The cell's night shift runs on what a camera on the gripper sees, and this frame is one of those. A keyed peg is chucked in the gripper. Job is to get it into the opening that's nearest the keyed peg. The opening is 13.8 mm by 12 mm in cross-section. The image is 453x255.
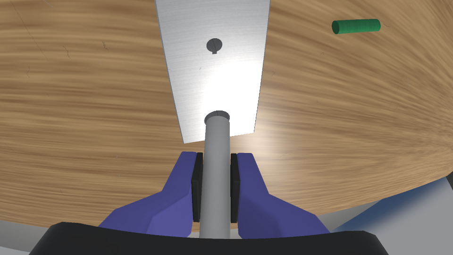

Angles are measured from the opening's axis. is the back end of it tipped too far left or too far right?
left
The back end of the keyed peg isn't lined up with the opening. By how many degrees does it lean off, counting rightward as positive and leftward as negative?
-11.6°
